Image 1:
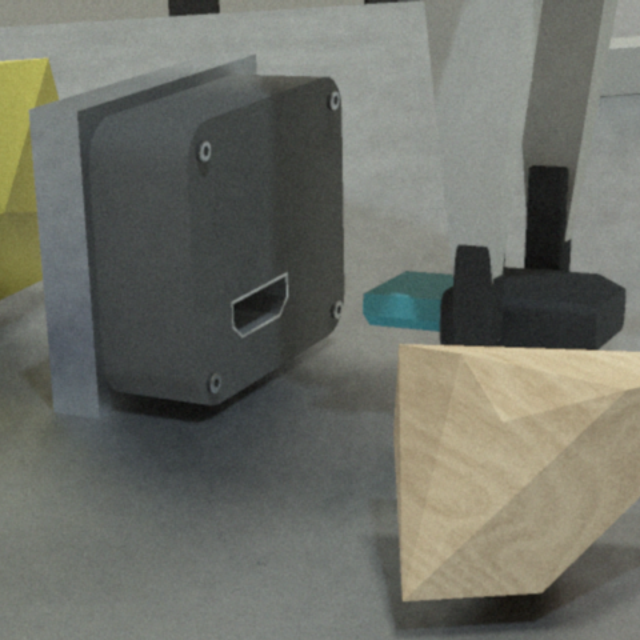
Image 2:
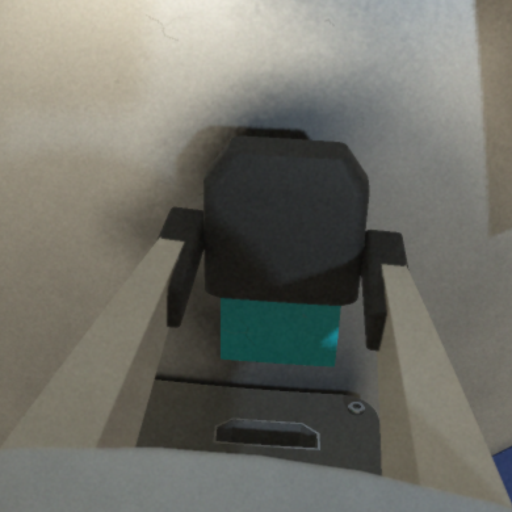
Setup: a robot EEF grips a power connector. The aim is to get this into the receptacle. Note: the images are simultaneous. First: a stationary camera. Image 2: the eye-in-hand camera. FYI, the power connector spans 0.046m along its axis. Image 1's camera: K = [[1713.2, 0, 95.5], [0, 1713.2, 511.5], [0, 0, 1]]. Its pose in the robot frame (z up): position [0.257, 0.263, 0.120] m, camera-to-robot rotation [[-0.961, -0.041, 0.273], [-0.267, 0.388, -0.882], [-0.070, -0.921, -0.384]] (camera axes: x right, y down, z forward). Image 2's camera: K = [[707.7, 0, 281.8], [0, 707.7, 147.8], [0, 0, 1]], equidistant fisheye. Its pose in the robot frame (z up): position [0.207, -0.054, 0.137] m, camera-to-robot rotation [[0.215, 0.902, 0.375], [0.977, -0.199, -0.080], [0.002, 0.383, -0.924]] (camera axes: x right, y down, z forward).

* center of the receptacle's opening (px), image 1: (260, 306)
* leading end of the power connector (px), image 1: (383, 299)
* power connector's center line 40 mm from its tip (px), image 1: (581, 316)
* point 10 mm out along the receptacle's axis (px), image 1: (302, 311)
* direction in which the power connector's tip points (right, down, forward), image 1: [-0.86, -0.14, 0.49]
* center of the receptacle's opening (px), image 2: (267, 433)
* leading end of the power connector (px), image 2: (278, 353)
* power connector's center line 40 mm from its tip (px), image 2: (287, 176)
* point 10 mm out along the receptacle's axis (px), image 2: (270, 403)
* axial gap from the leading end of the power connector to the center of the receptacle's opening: 28.4 mm
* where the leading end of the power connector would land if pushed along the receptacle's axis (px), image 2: (266, 447)
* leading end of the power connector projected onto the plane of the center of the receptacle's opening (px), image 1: (259, 286)

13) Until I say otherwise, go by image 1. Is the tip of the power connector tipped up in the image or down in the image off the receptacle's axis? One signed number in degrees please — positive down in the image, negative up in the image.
+1

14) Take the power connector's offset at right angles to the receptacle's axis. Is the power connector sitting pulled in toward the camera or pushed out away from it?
Pulled in toward the camera, 1.3 mm.

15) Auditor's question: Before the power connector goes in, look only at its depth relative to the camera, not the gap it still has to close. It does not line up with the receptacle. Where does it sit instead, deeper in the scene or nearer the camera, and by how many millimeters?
Nearer the camera, 1.3 mm

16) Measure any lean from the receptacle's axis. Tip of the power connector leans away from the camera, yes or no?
No

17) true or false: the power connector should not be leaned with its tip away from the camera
false

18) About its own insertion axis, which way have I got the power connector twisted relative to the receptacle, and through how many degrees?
Clockwise, through 4 degrees.
